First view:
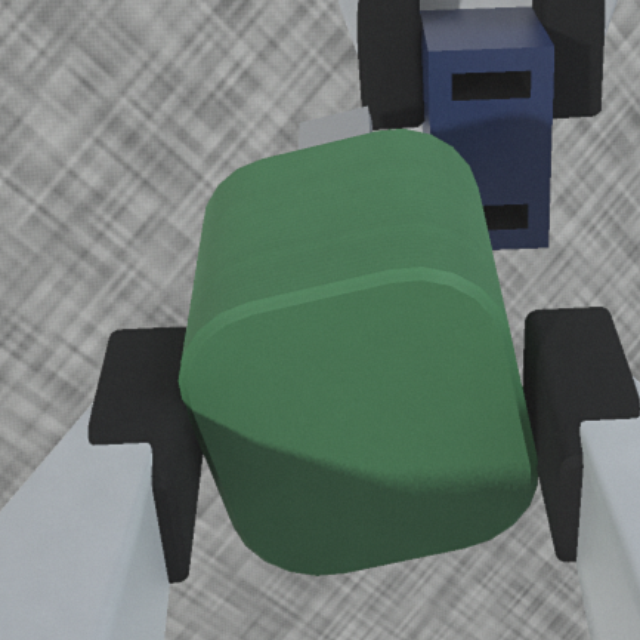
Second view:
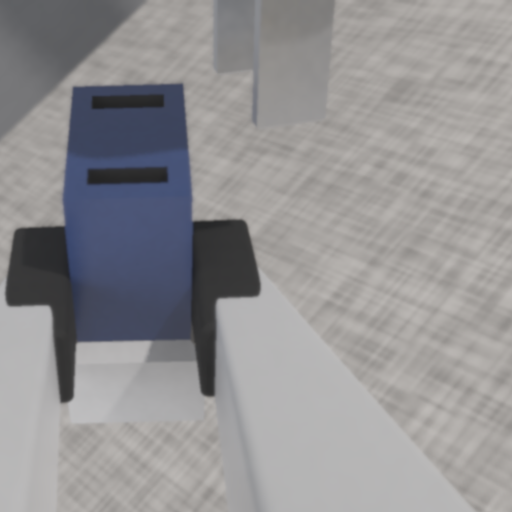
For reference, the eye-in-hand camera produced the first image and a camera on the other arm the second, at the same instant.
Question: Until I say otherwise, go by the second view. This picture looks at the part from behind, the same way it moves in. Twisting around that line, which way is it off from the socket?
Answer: Counterclockwise.
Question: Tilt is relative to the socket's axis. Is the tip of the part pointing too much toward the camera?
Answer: Yes
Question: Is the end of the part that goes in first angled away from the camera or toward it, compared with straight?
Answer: toward
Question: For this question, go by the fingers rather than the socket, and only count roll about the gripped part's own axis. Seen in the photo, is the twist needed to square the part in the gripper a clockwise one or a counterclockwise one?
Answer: It's a clockwise twist.
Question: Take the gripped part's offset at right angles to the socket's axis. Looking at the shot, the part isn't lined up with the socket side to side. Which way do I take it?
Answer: Left
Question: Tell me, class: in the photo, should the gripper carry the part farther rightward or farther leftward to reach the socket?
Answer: It should carry it farther leftward.
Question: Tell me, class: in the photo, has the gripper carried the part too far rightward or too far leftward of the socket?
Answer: It has carried it too far rightward.
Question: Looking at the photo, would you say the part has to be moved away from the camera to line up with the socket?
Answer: No
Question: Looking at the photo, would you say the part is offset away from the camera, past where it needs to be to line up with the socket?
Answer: Yes
